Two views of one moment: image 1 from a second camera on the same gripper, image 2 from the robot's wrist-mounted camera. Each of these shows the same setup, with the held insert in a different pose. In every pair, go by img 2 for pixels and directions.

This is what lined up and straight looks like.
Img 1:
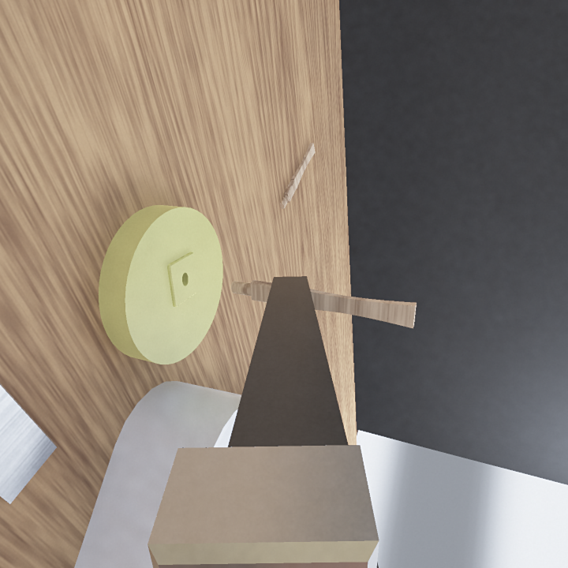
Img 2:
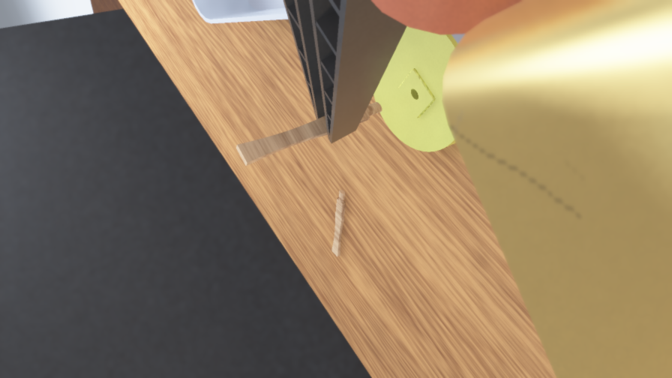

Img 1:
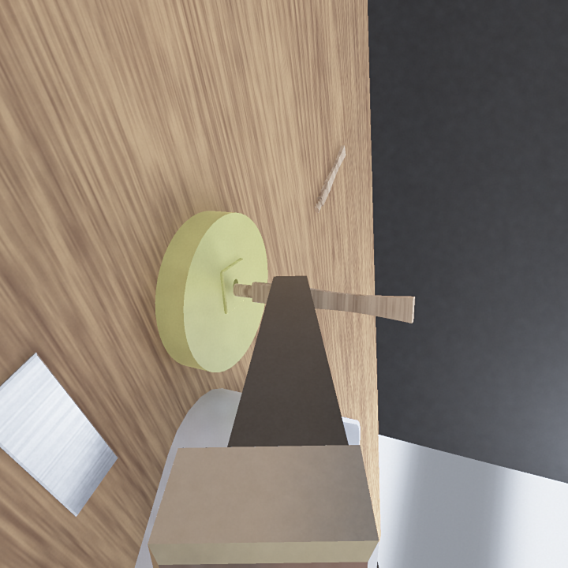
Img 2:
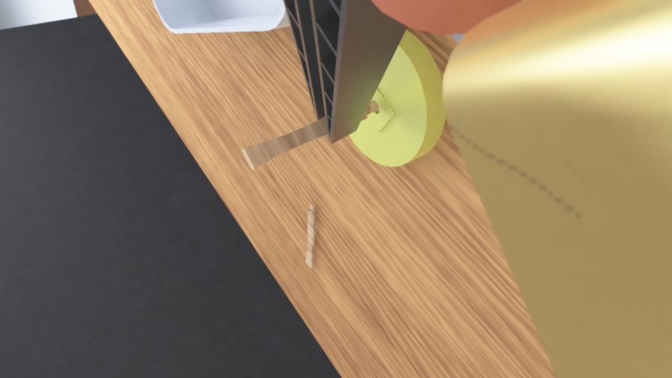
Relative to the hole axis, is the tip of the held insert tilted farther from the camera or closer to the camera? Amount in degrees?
4° farther
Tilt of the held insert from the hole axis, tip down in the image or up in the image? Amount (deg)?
2° up
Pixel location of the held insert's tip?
(375, 105)
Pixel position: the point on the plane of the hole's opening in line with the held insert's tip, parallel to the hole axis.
(378, 104)
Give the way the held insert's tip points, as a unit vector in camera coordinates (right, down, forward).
[0.74, -0.39, 0.55]

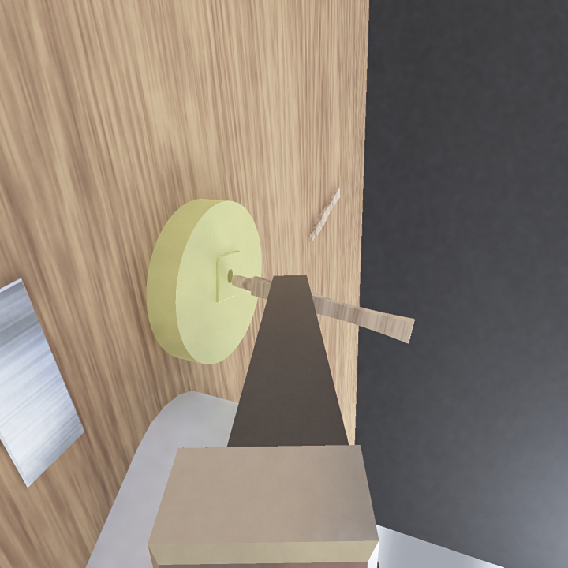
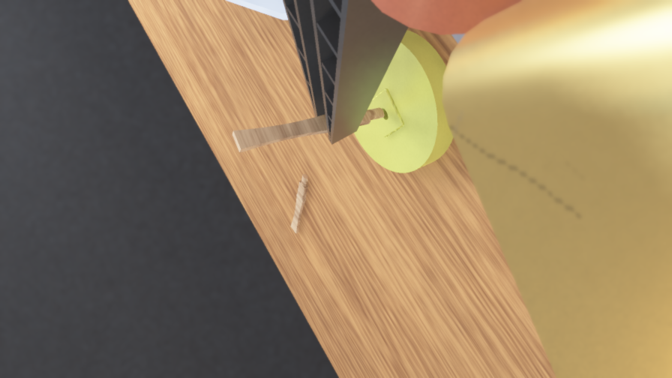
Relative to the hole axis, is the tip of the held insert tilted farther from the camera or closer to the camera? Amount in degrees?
1° closer
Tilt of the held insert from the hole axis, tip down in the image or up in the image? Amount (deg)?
7° down
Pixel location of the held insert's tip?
(381, 112)
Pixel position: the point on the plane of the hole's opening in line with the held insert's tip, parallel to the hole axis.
(386, 110)
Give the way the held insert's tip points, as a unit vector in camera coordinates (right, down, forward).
[0.85, -0.24, 0.47]

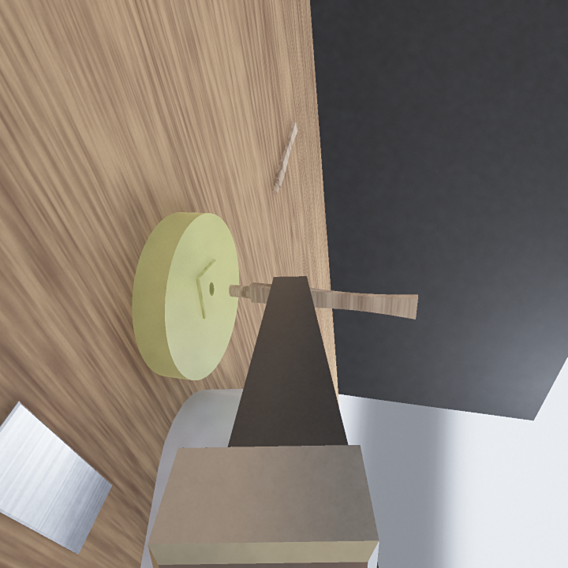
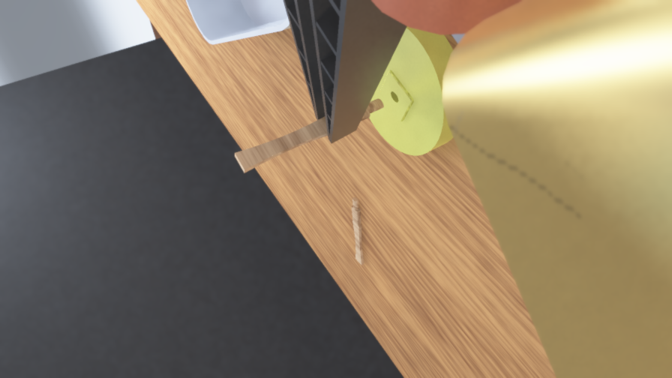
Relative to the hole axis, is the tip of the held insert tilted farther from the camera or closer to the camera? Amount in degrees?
0°
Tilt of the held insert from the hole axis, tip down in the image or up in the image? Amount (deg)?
0°
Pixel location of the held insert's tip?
(380, 103)
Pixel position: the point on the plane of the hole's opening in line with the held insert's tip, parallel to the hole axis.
(394, 97)
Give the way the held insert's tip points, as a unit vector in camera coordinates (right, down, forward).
[0.84, -0.41, 0.36]

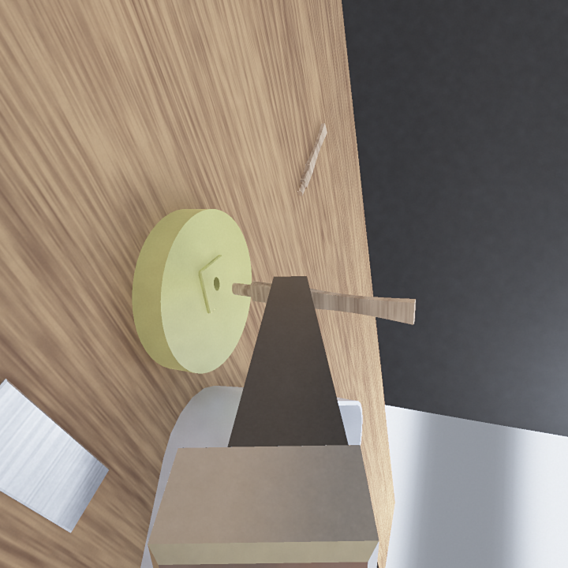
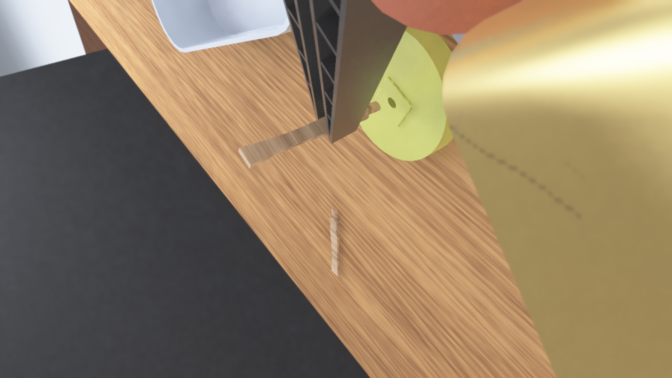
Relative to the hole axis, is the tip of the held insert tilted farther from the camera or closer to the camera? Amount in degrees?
1° farther
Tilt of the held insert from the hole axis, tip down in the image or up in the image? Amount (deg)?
2° down
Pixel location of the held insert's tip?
(377, 105)
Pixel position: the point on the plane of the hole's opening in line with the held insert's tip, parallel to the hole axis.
(388, 100)
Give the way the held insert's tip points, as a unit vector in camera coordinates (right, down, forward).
[0.78, -0.38, 0.50]
